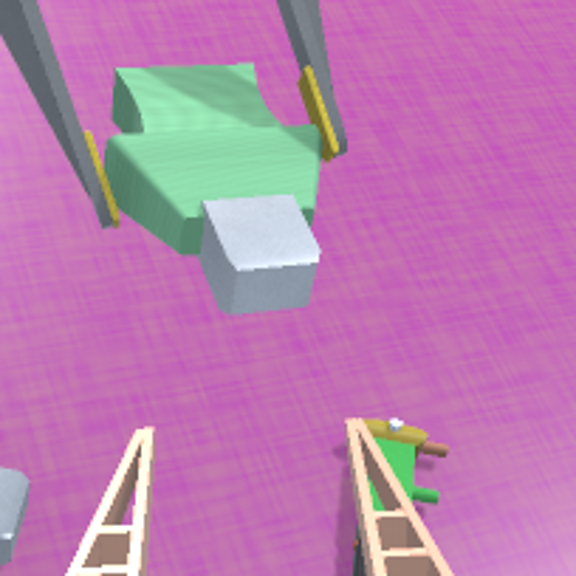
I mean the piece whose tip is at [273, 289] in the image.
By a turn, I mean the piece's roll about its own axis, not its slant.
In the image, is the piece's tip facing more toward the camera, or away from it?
toward
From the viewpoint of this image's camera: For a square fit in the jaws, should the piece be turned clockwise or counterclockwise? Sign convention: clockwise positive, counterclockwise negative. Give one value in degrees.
-15.9
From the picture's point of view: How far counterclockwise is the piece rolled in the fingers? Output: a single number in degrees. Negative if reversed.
-15.9
